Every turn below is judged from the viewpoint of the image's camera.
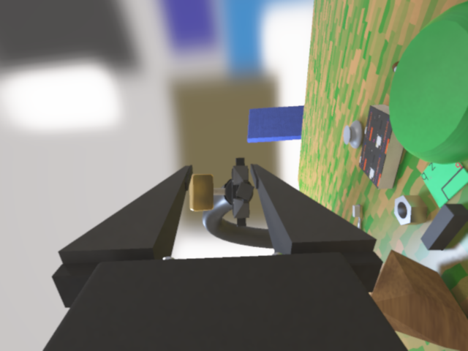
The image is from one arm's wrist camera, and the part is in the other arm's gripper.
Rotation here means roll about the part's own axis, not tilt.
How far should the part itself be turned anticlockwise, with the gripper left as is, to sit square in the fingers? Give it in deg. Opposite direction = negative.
23
